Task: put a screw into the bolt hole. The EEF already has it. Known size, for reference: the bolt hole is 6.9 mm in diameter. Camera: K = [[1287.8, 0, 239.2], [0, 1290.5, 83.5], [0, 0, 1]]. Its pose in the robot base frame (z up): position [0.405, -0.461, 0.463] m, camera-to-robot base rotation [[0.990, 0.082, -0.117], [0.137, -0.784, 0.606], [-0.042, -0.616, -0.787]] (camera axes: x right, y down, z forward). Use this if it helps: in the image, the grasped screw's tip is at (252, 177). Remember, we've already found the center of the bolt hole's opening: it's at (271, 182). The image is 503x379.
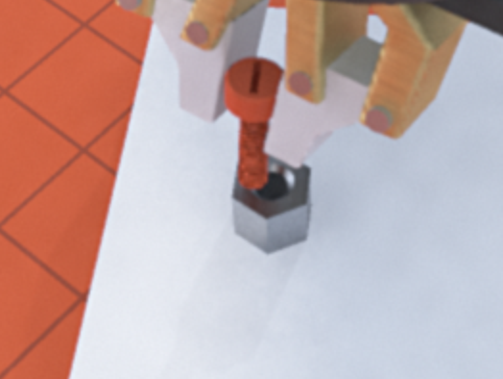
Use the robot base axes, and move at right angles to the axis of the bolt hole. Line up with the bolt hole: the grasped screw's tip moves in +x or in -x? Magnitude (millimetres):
+x, 3.7 mm
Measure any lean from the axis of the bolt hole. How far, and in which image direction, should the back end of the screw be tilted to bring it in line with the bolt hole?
3° to the left
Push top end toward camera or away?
toward
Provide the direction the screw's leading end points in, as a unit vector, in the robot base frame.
[-0.05, -0.06, -1.00]
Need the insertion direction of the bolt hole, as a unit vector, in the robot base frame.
[0.00, 0.00, -1.00]
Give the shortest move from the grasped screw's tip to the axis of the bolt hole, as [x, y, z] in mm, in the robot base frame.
[3.7, 0.7, 0.0]
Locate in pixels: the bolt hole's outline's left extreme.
(254, 183)
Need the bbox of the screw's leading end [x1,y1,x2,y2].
[237, 166, 266, 189]
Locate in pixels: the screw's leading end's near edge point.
(252, 189)
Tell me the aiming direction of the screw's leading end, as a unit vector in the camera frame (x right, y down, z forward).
[-0.01, 0.66, 0.75]
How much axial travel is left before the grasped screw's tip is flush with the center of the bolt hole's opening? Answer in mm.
2.1 mm
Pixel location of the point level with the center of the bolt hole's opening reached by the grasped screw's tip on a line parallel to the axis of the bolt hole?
(252, 183)
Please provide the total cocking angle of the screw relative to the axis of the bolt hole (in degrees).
5°
